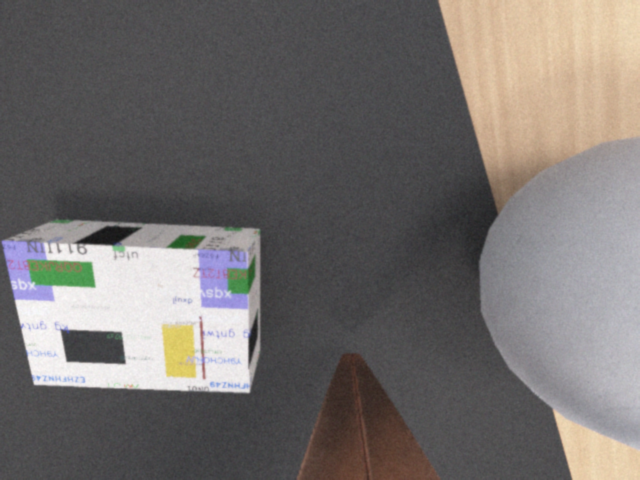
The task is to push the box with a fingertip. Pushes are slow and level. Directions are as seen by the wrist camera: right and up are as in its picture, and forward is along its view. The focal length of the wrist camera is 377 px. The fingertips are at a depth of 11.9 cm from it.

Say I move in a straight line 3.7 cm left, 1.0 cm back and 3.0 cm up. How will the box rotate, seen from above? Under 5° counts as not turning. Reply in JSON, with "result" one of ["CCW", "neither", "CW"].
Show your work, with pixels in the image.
The push goes from (350, 359) to (225, 268).
In the image, it goes mostly left.
The center of mass is at (150, 304).
The push's line passes above the center of mass.
Pushing left, above the center of mass, turns it counterclockwise.
Answer: {"result": "CCW"}

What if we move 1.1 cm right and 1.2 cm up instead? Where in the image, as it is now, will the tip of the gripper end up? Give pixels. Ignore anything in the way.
(385, 322)
